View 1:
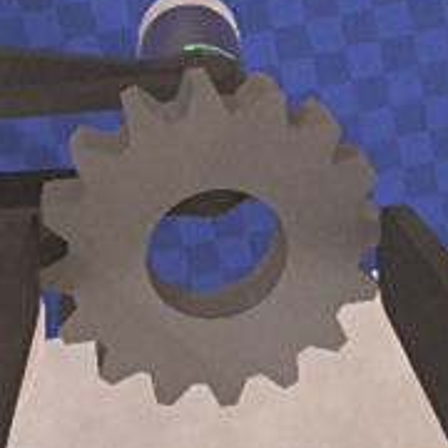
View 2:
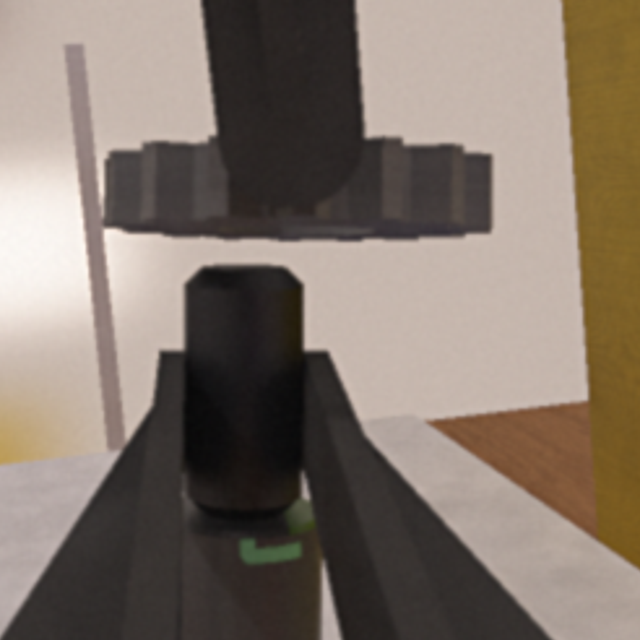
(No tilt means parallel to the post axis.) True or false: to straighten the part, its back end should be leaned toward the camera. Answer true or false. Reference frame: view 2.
true
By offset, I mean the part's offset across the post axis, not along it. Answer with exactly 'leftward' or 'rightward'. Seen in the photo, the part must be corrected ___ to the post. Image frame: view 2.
leftward
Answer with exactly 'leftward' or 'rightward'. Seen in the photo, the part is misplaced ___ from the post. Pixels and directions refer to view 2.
rightward
